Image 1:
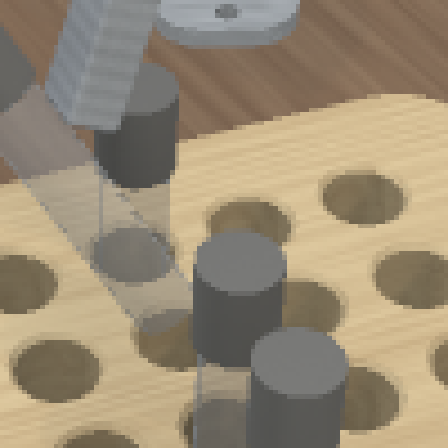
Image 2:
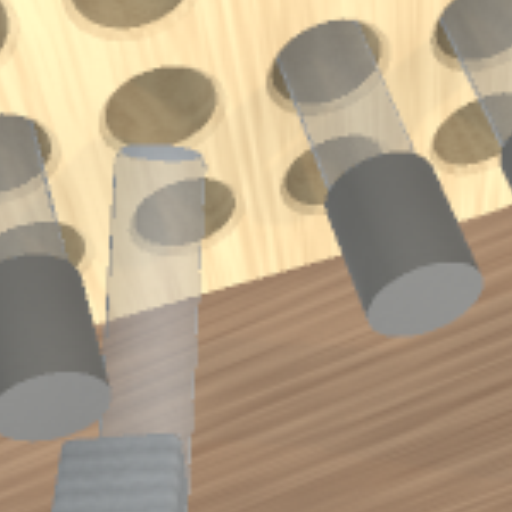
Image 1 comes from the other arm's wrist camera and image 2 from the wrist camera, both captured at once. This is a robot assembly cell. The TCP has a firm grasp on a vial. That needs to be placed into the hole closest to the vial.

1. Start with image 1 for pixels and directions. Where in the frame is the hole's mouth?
[179, 335]
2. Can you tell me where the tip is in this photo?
[168, 311]
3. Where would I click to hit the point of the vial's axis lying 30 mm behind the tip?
[36, 141]
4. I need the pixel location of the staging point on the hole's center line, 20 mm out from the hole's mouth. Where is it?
[184, 221]
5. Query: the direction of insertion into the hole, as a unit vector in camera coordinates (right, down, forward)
[0.07, 0.73, 0.68]
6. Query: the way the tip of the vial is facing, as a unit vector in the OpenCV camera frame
[0.59, 0.70, 0.40]
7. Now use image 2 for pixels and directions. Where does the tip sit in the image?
[160, 153]
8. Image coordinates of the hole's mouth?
[163, 114]
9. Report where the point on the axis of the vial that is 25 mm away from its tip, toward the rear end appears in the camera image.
[146, 416]
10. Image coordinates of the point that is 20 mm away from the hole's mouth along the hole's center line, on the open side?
[215, 277]
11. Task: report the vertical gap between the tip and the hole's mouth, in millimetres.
3.6 mm
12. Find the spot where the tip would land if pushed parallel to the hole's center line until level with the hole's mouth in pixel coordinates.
[152, 126]
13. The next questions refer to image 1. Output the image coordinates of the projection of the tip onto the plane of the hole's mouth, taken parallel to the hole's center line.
[167, 330]
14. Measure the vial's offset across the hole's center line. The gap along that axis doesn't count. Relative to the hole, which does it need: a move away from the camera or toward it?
toward
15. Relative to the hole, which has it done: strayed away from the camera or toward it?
away
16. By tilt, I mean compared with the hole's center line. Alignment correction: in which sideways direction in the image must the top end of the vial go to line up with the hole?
Right
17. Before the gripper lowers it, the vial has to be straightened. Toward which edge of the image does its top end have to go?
Right
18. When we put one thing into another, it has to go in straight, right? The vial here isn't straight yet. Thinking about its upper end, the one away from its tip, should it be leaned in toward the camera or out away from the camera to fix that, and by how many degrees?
In toward the camera, 8 degrees.
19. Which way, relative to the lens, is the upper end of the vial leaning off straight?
Away from the lens
